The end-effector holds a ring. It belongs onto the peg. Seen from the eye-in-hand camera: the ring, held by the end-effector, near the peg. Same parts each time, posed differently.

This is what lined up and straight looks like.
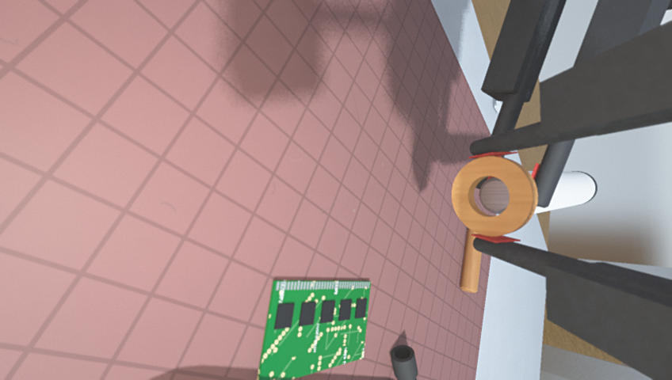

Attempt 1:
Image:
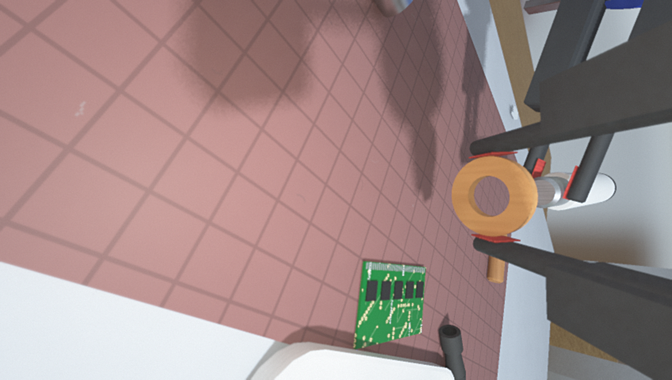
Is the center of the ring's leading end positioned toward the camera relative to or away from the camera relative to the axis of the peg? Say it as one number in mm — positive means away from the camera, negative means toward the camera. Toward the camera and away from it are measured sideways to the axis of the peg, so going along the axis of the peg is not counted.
+2.9
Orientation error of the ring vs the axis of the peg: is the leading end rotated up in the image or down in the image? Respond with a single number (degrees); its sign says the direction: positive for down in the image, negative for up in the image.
0
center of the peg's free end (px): (540, 192)
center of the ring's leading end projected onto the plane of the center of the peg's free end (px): (534, 192)
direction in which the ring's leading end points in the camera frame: [0.81, -0.04, 0.59]

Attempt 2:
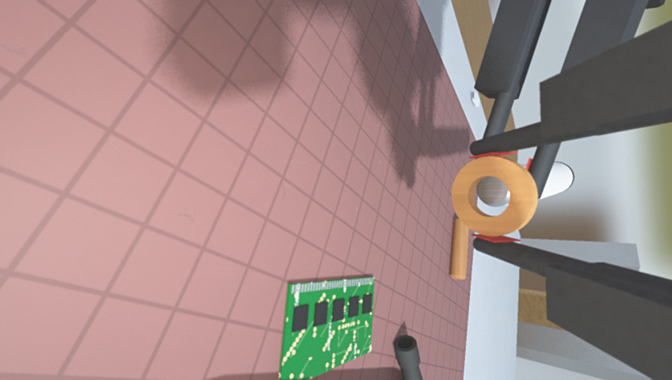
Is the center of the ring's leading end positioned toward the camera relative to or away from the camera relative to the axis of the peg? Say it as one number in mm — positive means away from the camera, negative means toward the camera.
-3.6
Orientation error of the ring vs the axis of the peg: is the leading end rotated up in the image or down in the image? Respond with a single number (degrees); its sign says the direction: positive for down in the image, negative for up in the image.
+4
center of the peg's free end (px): (492, 189)
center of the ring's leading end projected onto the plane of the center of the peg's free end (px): (501, 194)
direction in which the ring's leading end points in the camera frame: [0.81, -0.04, 0.59]

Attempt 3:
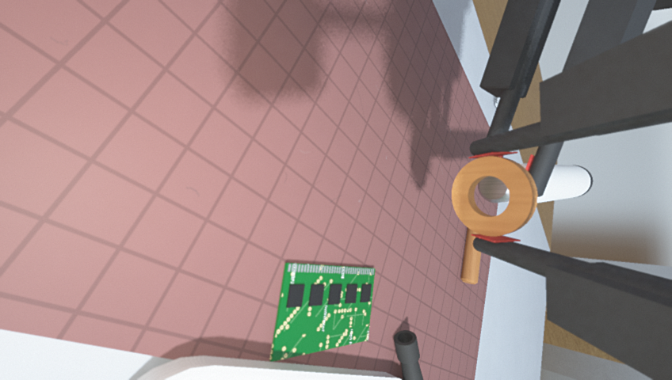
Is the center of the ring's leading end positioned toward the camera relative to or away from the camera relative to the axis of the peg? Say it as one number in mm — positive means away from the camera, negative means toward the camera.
-5.2
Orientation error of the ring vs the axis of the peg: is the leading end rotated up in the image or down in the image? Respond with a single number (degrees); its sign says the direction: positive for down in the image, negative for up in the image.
0
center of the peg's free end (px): (493, 185)
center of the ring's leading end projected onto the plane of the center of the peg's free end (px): (503, 194)
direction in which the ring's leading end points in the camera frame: [0.81, -0.04, 0.58]
